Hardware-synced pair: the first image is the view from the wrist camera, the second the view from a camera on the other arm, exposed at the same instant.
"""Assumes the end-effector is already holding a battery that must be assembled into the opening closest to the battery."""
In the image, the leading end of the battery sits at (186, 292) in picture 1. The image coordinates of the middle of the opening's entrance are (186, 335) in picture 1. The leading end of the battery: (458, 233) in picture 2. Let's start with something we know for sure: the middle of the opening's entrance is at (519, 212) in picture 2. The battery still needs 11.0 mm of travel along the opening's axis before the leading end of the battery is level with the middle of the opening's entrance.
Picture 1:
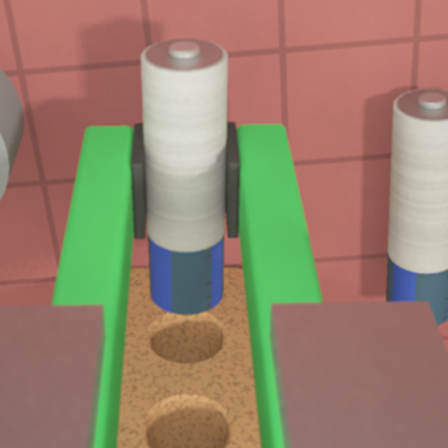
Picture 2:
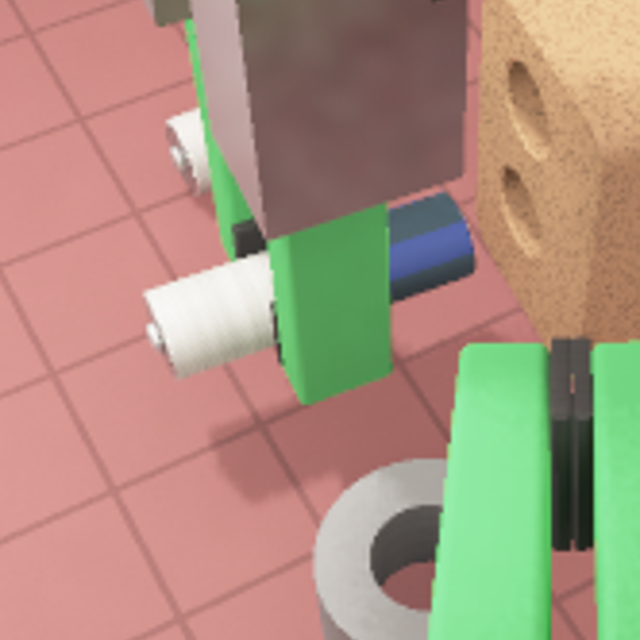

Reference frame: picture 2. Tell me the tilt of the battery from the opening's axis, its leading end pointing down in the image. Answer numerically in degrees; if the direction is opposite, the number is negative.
0

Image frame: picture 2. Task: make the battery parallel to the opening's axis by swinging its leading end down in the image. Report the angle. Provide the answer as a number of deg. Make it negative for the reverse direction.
0

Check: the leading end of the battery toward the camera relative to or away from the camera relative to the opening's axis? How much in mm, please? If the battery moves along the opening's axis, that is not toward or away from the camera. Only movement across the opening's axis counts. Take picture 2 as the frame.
away, 0.1 mm

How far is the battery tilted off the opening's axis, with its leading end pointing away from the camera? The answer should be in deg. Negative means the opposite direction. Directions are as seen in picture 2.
0

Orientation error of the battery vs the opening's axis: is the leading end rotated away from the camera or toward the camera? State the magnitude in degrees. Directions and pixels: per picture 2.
0°

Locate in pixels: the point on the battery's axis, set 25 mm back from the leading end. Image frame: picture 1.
(185, 182)

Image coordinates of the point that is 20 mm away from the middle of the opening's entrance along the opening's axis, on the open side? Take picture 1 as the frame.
(185, 254)

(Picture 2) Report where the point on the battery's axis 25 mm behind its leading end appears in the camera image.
(313, 283)

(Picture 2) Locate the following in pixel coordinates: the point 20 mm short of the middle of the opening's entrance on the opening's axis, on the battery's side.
(407, 251)

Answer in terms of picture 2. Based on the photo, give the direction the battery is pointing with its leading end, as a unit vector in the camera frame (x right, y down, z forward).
[0.89, -0.35, 0.29]

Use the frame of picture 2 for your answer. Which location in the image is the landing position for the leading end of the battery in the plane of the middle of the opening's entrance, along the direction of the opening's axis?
(519, 212)

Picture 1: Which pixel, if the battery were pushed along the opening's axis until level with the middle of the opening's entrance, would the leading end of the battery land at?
(187, 335)
